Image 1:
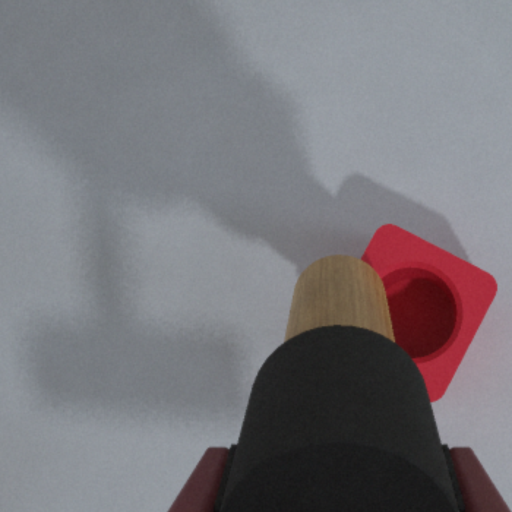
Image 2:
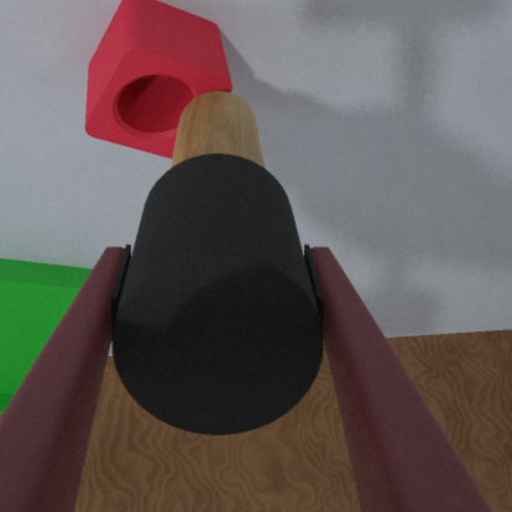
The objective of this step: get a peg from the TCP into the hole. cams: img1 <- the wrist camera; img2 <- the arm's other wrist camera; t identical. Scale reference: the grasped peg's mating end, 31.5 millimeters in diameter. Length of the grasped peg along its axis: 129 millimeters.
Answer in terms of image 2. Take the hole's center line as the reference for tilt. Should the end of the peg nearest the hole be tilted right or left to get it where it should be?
left

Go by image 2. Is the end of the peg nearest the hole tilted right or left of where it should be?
right

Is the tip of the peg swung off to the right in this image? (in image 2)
Yes.

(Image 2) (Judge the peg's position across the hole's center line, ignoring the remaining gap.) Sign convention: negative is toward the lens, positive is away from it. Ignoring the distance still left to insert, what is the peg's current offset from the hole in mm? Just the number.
6.2

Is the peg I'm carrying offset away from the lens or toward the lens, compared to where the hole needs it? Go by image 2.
It's offset away from the lens.

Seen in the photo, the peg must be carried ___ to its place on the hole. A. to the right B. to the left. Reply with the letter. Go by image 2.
B

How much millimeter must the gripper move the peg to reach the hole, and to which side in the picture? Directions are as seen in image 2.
23.5 mm to the left

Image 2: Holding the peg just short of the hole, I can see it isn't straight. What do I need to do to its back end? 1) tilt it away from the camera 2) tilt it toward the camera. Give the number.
1

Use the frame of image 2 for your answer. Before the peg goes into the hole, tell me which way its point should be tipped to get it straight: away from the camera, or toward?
Toward

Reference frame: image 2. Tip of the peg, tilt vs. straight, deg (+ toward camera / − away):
-24.7°
